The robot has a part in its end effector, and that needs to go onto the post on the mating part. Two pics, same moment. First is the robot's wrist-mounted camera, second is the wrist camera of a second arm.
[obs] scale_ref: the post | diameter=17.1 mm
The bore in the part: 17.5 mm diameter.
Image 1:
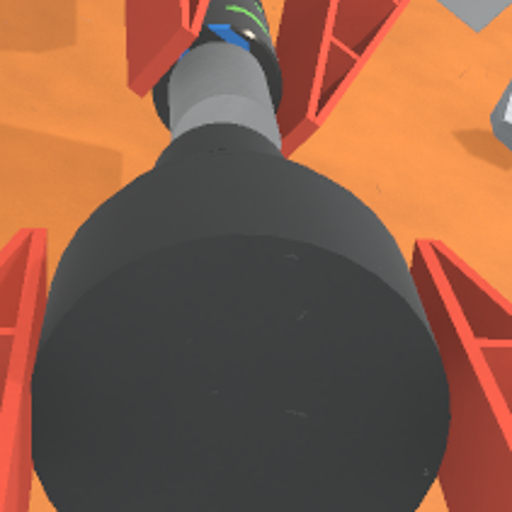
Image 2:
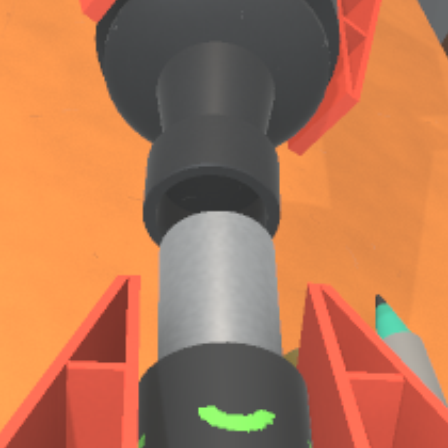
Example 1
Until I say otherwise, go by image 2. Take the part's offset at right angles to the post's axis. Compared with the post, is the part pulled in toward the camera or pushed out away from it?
Pushed out
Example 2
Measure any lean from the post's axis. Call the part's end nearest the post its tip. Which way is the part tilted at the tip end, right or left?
Left
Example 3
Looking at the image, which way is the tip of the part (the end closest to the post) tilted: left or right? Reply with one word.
left
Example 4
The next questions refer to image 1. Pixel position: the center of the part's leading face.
(220, 191)
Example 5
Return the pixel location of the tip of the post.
(226, 147)
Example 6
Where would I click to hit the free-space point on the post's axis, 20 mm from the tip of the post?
(234, 199)
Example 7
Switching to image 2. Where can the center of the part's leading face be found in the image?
(211, 218)
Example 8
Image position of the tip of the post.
(216, 254)
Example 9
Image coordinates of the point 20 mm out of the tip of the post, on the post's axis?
(214, 166)
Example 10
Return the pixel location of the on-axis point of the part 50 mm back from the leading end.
(217, 31)
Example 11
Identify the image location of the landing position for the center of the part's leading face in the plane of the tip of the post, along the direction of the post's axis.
(212, 268)
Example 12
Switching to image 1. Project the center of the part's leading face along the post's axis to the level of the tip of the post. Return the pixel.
(217, 162)
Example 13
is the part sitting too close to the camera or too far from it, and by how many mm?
too far from the camera, 2 mm
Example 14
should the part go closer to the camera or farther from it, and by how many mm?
closer to the camera, 2 mm
